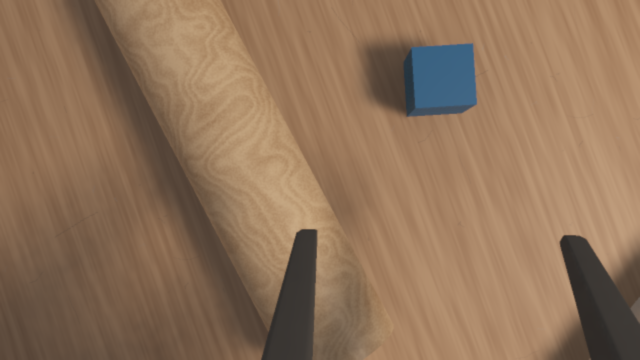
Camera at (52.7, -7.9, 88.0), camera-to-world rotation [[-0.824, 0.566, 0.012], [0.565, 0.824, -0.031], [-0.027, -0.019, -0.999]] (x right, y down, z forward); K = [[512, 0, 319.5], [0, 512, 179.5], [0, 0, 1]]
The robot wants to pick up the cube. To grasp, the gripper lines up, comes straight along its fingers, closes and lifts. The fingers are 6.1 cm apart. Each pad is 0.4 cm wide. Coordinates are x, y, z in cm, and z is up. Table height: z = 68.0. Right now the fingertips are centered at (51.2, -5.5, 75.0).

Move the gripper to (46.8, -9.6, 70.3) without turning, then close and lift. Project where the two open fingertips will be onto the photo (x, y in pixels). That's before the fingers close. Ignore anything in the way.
(358, 52) and (535, 54)

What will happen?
It slips out as the fingers close.

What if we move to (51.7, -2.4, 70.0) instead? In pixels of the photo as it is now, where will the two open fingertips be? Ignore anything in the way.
(360, 302) and (537, 307)

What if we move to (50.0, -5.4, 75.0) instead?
(358, 209) and (602, 215)

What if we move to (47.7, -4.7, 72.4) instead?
(431, 182) and (637, 186)

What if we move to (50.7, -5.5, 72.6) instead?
(333, 217) and (539, 221)

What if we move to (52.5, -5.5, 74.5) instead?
(276, 260) and (509, 266)

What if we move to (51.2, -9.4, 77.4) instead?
(207, 86) and (502, 91)

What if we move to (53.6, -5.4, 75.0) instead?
(240, 290) and (482, 296)
